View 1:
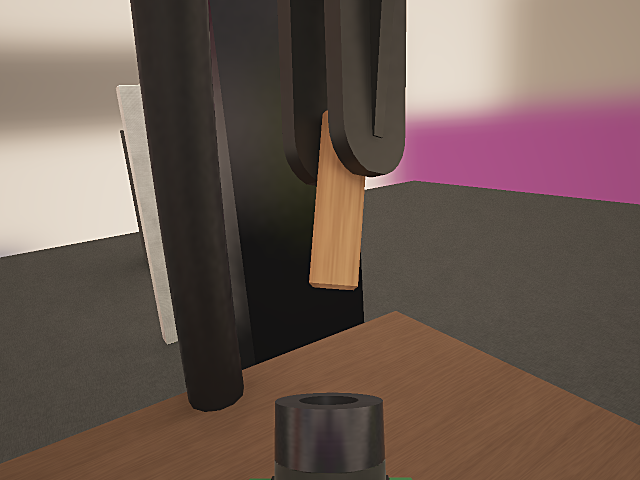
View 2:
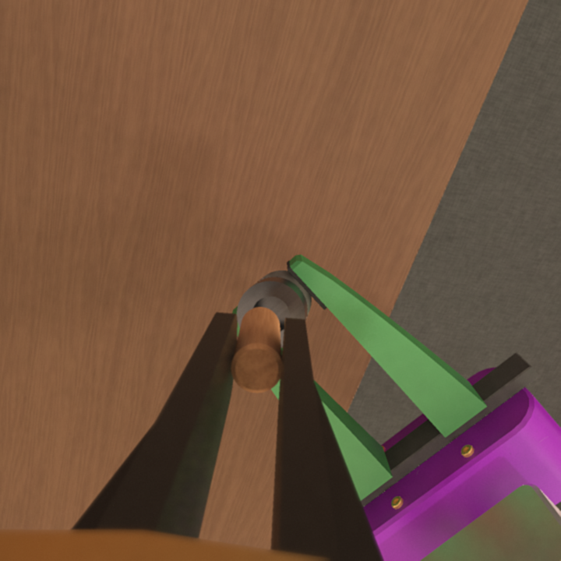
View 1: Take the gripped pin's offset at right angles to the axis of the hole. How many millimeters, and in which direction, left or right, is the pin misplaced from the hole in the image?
1.4 mm, right
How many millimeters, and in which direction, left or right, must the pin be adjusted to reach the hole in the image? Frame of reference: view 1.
1.4 mm, left
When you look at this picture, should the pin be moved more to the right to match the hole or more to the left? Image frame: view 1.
left
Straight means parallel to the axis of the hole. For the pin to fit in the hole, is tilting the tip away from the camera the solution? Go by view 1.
No
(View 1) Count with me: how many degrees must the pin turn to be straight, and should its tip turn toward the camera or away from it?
6 degrees, toward the camera.
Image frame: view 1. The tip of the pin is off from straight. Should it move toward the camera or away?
toward
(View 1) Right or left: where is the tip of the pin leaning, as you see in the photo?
left
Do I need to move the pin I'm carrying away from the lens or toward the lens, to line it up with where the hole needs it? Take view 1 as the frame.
I need to move it toward the lens.
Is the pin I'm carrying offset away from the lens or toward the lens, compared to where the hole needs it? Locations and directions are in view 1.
It's offset away from the lens.
